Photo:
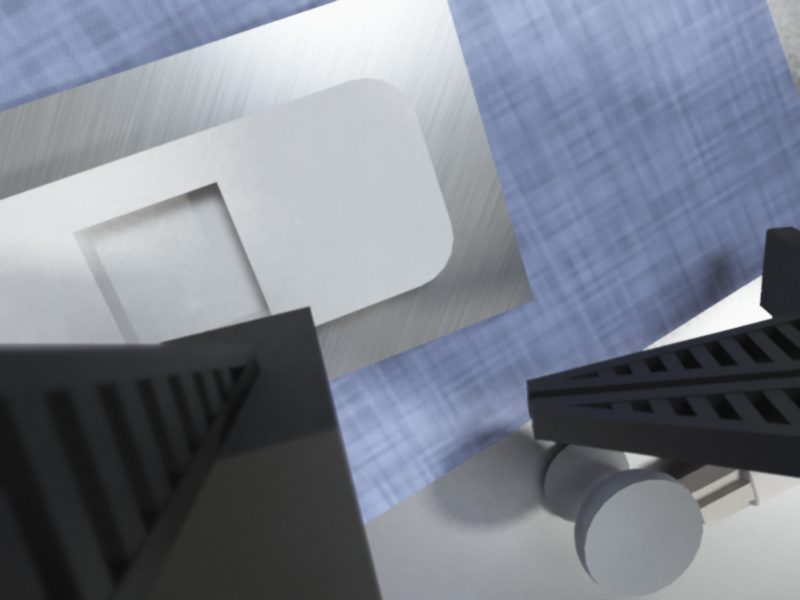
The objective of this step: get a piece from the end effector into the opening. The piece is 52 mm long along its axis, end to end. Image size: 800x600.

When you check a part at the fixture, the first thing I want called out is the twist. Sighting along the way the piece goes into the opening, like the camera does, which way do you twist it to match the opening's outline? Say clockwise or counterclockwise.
counterclockwise
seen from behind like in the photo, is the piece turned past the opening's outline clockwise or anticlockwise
clockwise
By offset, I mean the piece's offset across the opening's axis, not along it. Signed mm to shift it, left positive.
14.2 mm
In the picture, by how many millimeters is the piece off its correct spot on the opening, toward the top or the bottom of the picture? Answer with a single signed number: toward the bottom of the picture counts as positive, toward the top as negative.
+18.2 mm
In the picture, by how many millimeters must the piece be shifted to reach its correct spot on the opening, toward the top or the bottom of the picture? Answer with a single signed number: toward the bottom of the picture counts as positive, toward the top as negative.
-18.2 mm
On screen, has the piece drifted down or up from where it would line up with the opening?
Down
